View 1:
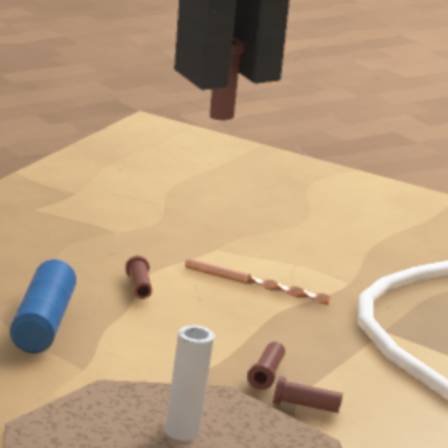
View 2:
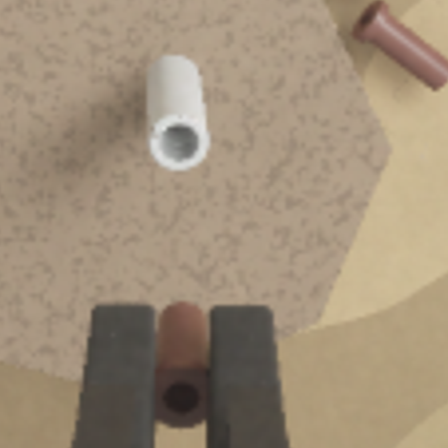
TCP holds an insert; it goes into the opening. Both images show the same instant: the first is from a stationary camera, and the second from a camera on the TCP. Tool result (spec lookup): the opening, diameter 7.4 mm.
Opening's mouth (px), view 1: (196, 333)
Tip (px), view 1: (221, 116)
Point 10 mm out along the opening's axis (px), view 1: (200, 304)
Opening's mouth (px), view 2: (178, 143)
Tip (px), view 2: (182, 323)
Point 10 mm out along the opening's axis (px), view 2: (180, 164)
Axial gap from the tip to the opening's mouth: 68.7 mm
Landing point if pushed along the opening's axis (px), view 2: (169, 143)
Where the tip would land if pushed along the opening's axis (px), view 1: (190, 334)
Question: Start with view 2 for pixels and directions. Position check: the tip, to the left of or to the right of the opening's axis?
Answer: Left
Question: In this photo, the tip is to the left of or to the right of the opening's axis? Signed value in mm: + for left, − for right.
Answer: 1.7
